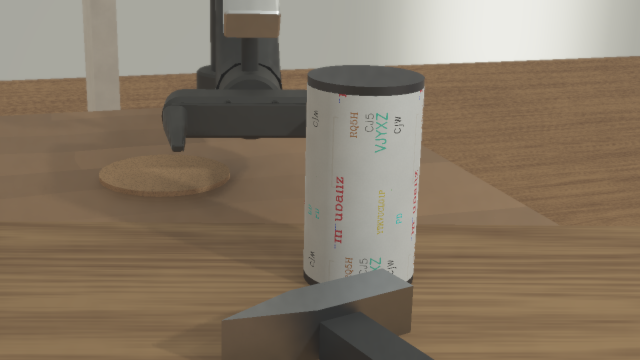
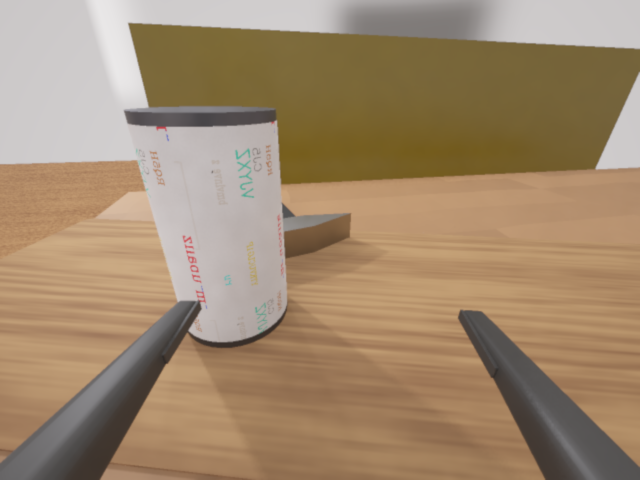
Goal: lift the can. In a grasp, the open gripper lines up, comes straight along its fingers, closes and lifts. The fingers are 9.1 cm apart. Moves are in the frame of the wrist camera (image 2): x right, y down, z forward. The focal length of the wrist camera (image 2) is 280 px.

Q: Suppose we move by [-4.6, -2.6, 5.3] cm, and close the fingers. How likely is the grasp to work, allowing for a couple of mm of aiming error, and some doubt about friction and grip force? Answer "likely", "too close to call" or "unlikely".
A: too close to call
